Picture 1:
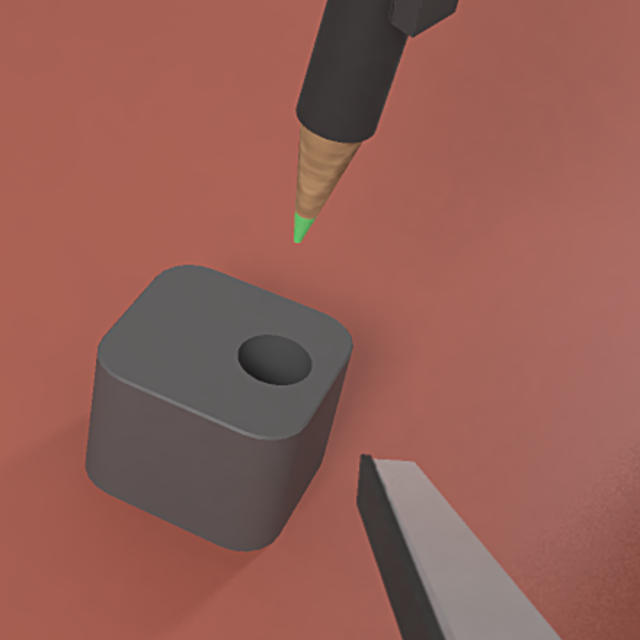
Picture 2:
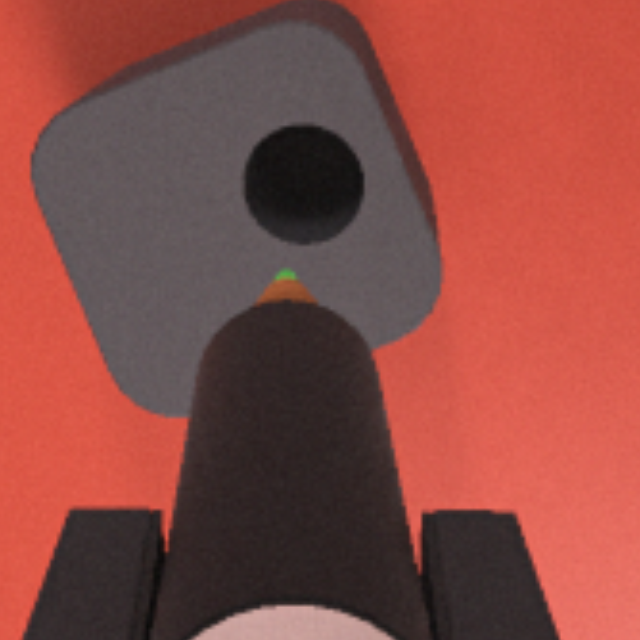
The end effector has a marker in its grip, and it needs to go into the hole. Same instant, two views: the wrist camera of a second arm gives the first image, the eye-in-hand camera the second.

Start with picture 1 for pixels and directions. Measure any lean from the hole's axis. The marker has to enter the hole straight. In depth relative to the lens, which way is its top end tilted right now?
Toward the lens

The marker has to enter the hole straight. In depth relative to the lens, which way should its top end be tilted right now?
Away from the lens

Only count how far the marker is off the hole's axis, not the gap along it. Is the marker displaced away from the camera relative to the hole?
No

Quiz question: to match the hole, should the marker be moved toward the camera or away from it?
Away from it

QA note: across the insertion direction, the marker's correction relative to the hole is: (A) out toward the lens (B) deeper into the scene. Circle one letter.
B

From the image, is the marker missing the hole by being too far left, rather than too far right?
Yes

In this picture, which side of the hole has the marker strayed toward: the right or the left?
It has strayed toward the left.

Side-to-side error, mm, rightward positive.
-0.8 mm

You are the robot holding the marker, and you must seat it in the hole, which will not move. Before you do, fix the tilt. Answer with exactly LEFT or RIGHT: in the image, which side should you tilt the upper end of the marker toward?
LEFT
